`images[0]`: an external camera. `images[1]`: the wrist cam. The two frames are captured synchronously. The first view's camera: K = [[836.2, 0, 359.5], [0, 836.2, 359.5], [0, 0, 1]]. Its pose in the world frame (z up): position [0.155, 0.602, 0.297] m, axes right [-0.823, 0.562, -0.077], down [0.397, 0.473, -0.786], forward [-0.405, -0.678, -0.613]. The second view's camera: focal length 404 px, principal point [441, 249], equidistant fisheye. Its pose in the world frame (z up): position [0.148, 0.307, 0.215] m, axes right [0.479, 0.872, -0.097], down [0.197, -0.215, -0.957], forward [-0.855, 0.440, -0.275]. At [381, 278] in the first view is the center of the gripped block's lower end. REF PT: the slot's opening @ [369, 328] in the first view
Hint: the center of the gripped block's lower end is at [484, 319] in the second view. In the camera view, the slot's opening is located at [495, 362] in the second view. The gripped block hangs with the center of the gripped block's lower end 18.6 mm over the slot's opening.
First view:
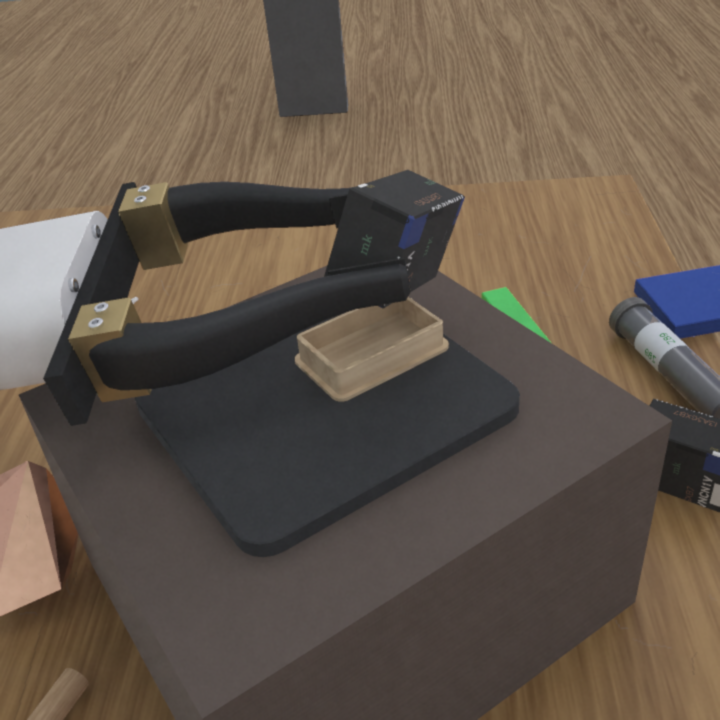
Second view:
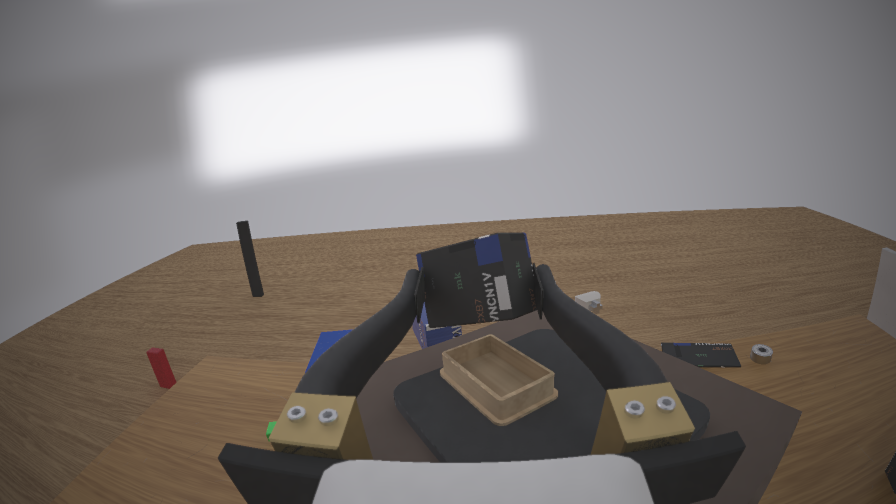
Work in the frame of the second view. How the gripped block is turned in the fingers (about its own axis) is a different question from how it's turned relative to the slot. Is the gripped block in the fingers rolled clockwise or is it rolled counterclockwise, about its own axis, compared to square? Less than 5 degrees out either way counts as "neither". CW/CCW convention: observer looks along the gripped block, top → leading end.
clockwise
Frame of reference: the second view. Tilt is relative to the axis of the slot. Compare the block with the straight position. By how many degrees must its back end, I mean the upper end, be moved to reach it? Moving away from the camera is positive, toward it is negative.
-21°
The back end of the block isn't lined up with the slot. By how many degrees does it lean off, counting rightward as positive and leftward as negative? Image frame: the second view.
-7°
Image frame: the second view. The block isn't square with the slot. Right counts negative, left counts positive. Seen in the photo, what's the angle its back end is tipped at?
7°
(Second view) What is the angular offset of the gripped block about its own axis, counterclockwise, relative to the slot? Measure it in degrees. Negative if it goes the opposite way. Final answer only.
25
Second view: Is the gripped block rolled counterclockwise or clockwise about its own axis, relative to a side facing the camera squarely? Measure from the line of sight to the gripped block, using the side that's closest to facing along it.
clockwise
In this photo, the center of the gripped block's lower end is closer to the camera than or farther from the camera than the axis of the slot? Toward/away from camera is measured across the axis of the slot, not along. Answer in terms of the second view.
farther
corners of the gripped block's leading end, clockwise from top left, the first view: [325, 278], [381, 252], [433, 278], [382, 308]
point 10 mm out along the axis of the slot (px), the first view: [367, 305]
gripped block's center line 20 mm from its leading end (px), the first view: [398, 227]
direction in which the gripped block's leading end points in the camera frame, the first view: [-0.27, 0.83, 0.49]
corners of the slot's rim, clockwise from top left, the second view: [445, 352], [490, 335], [550, 372], [501, 397]
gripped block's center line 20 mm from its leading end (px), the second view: [475, 273]
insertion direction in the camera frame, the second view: [0.10, 0.96, 0.27]
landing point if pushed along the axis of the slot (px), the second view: [486, 356]
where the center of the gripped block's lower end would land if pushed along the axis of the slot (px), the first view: [384, 321]
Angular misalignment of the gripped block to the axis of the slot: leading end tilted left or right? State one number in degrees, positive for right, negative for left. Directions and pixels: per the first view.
-21
